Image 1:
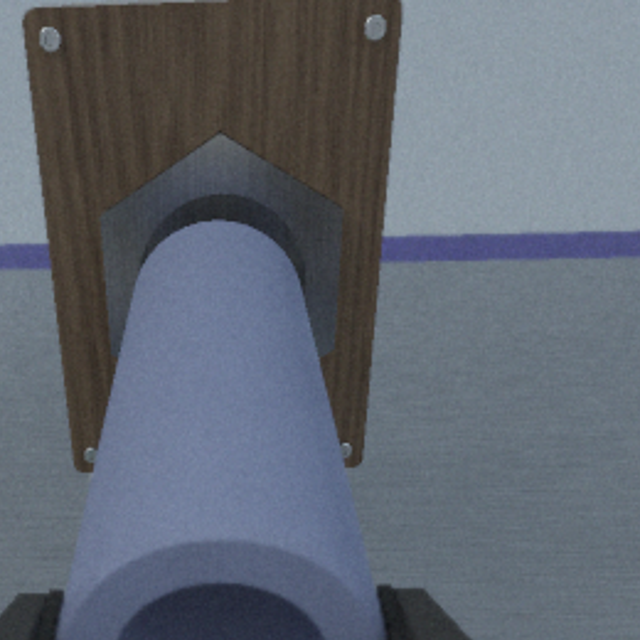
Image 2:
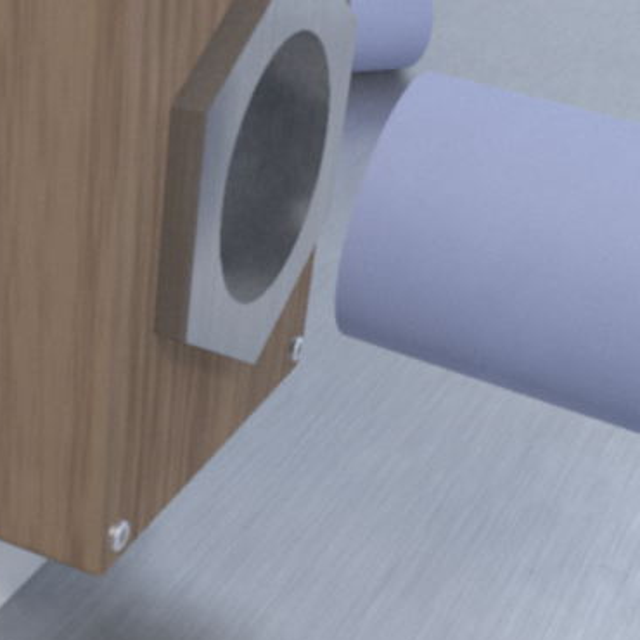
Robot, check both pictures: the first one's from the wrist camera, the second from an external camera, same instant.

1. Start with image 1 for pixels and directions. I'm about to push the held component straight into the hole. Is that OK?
Not yet. Tilt the held component's tail end 3° toward the top of the picture, pivoting on its tip. Shift the held component 1.1 mm right and 1.1 mm toward the top of the picture. Then slide it straight in.
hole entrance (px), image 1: (221, 285)
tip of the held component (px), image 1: (217, 310)
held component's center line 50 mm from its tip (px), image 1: (218, 410)
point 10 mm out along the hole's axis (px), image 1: (222, 297)
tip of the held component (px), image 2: (389, 206)
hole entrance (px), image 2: (278, 170)
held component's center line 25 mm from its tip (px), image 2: (570, 259)
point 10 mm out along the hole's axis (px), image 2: (344, 185)
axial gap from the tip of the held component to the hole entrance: 17.0 mm
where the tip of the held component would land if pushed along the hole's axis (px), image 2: (274, 179)
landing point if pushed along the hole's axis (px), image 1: (216, 290)
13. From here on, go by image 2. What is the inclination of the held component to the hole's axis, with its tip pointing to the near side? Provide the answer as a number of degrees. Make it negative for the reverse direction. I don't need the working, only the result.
1
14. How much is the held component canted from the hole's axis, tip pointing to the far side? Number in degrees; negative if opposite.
-1
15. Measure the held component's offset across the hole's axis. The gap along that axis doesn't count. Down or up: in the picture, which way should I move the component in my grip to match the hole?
up
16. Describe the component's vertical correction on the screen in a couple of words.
Move it up
